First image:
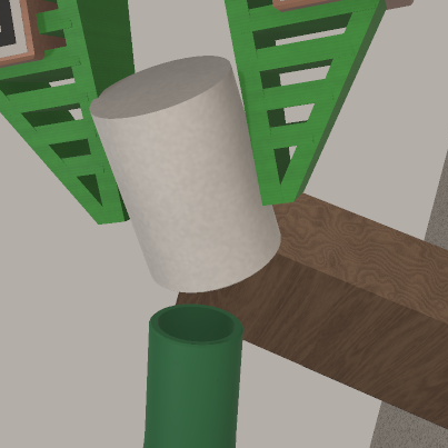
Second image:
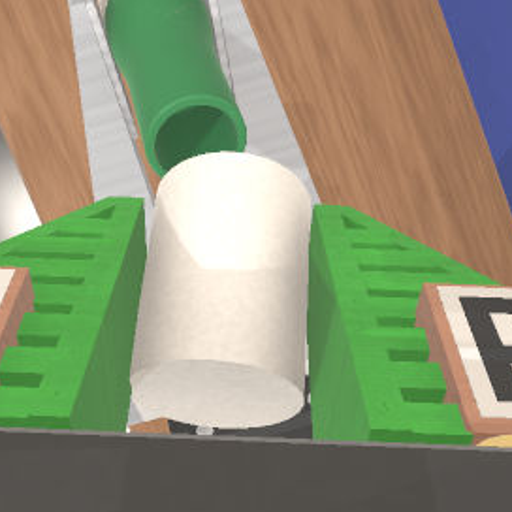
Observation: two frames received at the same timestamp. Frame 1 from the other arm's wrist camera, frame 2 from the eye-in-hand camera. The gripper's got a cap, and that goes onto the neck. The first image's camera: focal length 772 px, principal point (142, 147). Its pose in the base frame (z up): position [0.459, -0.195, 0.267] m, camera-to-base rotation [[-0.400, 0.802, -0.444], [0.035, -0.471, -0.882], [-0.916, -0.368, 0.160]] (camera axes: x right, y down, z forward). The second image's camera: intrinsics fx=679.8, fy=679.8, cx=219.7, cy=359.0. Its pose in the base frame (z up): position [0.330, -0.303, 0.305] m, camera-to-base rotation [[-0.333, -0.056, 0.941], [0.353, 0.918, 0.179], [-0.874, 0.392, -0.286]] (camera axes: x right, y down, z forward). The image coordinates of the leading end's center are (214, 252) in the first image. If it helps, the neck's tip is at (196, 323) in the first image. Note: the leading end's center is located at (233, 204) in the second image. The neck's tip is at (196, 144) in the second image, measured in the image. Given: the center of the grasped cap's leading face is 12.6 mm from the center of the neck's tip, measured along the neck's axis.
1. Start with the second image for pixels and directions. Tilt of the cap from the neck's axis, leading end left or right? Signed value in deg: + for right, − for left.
20

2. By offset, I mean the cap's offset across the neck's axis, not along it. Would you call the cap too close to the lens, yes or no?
No

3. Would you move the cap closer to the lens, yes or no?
Yes

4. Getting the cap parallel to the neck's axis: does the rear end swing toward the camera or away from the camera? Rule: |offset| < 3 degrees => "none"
Toward

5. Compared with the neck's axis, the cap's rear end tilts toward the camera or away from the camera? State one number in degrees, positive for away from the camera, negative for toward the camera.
9

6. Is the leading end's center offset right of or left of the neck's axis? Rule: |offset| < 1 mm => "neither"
Right

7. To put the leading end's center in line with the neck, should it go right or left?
Left
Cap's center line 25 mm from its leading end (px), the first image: (165, 103)
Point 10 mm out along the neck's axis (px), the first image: (199, 263)
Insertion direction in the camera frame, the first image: [-0.03, 0.97, 0.23]
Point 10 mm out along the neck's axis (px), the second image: (211, 187)
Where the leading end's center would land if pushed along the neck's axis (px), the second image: (214, 150)
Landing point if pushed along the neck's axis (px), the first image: (210, 329)
